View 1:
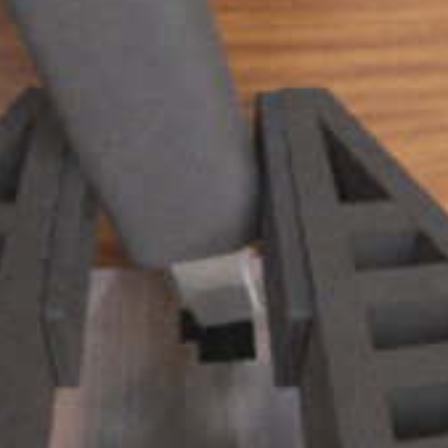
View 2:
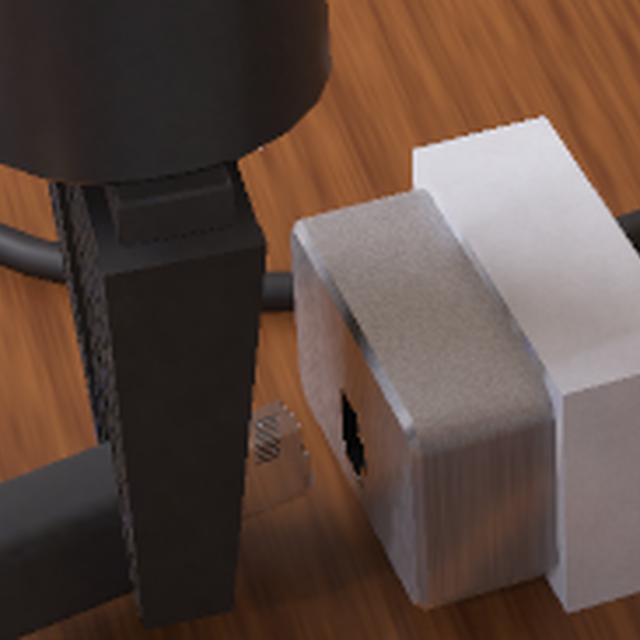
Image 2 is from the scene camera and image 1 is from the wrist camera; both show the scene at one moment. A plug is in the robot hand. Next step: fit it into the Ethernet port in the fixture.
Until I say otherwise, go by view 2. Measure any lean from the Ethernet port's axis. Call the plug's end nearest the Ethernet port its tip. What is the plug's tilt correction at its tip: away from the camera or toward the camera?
The tip needs 7° toward the camera.

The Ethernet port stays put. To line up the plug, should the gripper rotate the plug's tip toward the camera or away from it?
Rotate the tip 7° toward the camera.

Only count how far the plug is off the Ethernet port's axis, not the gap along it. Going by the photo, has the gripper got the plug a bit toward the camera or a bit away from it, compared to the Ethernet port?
A bit away from the camera, 1 mm.

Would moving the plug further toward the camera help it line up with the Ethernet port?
Yes

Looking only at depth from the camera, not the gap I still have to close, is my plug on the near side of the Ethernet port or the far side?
It's on the far side.

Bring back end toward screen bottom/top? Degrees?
Toward screen top, 6°

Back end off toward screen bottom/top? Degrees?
Toward screen bottom, 6°

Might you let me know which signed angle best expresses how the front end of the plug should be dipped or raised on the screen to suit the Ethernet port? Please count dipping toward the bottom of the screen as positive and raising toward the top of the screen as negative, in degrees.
+6°
